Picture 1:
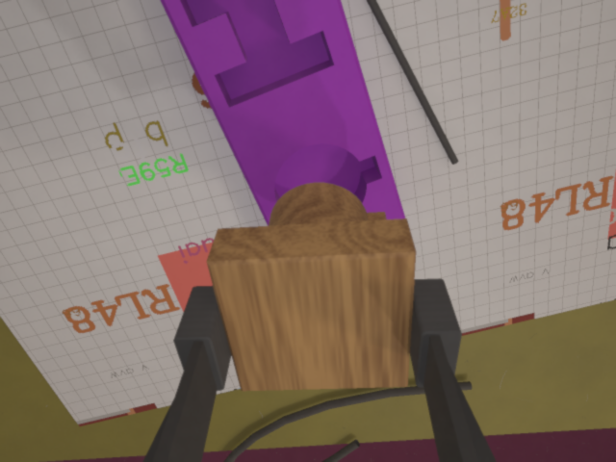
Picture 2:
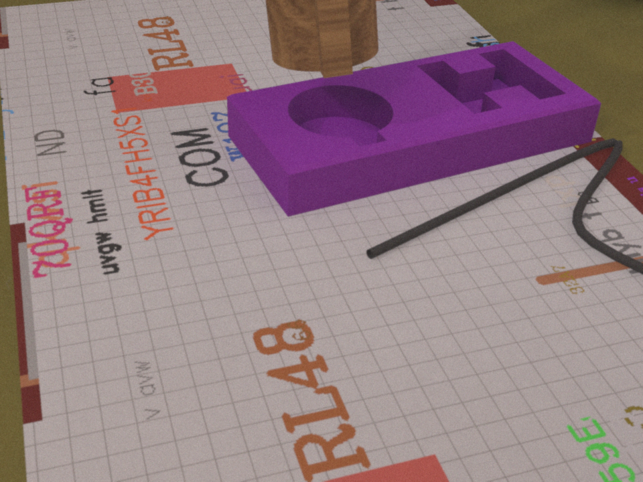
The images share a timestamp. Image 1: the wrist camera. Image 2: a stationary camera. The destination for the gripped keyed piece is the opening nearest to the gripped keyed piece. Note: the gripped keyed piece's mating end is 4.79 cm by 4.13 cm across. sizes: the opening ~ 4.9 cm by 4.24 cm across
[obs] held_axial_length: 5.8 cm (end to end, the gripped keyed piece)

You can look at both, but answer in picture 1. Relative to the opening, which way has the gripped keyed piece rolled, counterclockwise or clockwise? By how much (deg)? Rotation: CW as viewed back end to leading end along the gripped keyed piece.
clockwise, 15°

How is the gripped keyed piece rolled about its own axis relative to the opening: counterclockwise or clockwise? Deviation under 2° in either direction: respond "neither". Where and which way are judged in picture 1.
clockwise

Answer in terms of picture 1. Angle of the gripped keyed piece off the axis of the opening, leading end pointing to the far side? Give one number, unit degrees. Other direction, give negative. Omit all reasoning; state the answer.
-4

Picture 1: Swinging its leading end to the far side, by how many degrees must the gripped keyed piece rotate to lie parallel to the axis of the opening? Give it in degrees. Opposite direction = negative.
4

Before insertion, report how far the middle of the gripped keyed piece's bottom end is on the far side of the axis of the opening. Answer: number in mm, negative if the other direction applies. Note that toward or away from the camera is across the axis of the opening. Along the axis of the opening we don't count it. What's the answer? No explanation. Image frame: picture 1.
5.6

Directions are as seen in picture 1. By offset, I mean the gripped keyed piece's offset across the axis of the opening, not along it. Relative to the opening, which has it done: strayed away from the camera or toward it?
away

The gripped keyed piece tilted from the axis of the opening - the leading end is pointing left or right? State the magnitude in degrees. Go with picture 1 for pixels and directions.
right, 8°

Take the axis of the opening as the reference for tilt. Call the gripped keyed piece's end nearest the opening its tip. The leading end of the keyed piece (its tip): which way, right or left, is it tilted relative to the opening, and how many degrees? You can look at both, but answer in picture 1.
Right, 8°

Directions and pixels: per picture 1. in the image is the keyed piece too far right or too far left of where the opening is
too far left

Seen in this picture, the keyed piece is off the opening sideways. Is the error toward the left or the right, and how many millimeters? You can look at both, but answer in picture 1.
Toward the left, 5.2 mm

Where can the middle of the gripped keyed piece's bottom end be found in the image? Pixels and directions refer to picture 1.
(318, 226)

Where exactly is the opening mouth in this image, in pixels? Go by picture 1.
(321, 188)

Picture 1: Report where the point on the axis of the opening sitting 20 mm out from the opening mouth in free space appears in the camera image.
(326, 207)

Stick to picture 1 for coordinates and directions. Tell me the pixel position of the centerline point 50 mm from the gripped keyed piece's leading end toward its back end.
(317, 312)

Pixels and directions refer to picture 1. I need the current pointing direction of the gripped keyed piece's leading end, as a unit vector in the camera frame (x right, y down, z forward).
[0.03, -0.56, 0.83]

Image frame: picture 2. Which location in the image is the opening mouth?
(340, 110)

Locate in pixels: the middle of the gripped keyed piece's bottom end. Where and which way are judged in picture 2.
(325, 52)

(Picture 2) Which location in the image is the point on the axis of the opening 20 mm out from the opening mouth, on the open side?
(343, 64)

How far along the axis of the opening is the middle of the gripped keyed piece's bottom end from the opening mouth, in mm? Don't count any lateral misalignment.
23.3 mm

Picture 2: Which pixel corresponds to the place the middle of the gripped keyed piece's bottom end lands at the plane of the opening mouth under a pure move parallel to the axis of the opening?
(323, 105)

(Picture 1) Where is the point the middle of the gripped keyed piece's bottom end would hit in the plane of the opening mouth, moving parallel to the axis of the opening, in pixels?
(312, 202)
